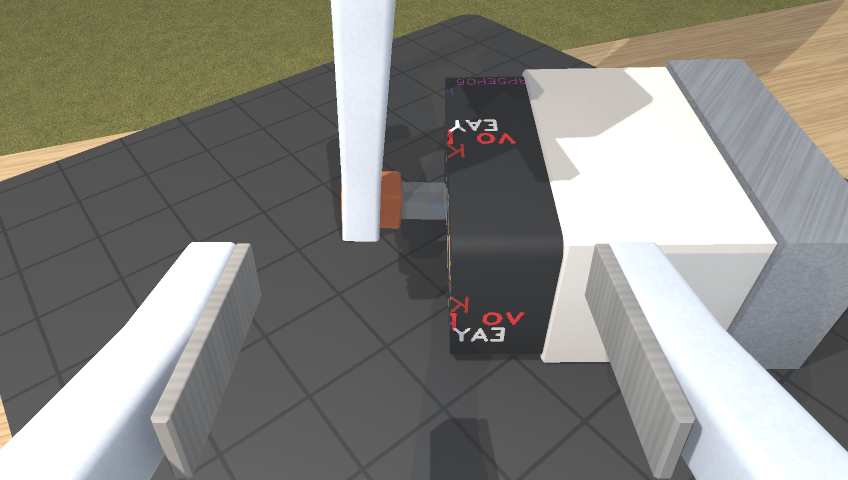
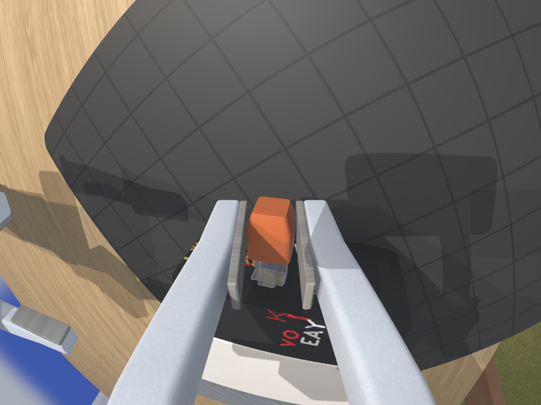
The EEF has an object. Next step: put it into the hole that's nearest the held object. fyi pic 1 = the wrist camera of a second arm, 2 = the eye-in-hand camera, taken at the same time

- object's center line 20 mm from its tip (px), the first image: [385, 199]
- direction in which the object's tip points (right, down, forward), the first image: [0.99, 0.01, 0.11]
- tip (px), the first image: [445, 201]
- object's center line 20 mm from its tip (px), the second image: [271, 239]
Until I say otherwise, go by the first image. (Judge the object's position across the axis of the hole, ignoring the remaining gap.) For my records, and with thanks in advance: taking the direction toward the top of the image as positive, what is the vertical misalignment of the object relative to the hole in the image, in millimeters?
+1.5 mm
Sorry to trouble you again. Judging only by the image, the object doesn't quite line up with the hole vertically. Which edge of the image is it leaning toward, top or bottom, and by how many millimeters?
Top, 1.5 mm
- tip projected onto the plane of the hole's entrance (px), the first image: [447, 201]
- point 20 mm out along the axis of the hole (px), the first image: [388, 206]
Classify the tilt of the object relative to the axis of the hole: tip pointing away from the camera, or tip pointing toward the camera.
away
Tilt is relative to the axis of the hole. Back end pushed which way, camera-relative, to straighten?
Away from the camera.
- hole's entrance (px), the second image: [268, 276]
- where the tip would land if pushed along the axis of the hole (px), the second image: [271, 278]
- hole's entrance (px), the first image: [448, 205]
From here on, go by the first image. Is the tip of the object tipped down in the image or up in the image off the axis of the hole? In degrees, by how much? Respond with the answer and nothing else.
2 degrees down
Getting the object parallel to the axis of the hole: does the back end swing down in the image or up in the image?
down
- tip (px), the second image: [271, 276]
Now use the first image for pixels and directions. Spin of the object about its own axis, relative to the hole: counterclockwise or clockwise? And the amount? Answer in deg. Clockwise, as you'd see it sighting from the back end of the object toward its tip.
2 degrees counterclockwise
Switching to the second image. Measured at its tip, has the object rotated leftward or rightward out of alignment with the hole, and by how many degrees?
Rightward, 5°
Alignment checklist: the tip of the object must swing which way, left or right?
left
